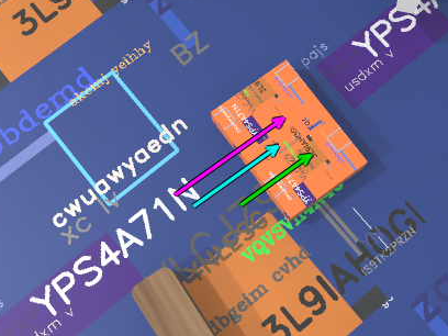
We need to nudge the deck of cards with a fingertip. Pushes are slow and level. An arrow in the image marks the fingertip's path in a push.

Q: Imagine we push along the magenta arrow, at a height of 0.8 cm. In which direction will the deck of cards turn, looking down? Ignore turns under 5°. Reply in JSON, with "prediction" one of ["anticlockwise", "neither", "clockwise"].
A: {"prediction": "clockwise"}
